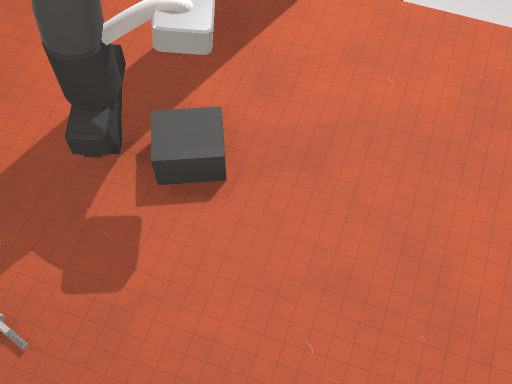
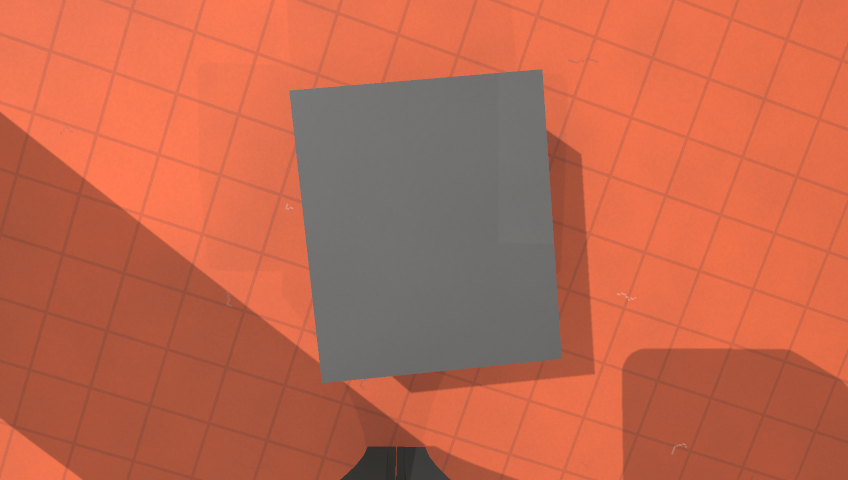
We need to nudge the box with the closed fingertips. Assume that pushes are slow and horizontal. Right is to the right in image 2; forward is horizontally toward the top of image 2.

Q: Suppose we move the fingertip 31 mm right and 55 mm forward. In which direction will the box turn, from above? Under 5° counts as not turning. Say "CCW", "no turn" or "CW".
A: CCW

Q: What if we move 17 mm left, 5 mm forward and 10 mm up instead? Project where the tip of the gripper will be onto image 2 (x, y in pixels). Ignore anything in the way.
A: (332, 466)
